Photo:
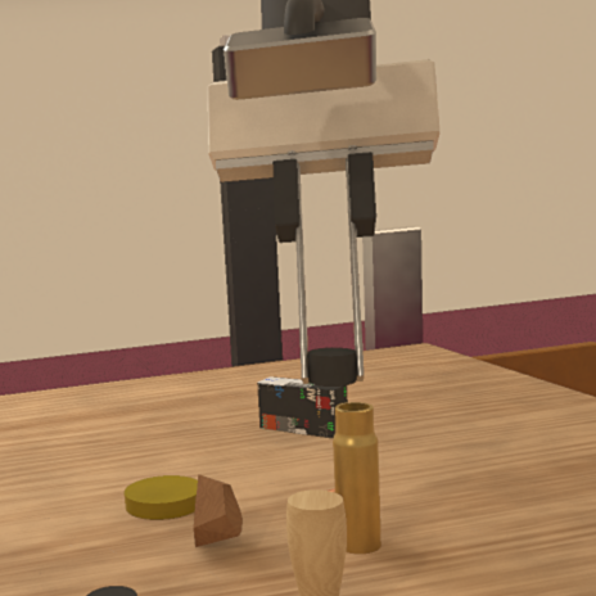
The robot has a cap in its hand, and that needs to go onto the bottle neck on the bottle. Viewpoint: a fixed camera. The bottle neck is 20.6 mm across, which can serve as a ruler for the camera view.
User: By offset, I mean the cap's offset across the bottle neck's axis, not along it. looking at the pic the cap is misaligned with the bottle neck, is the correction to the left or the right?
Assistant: to the right
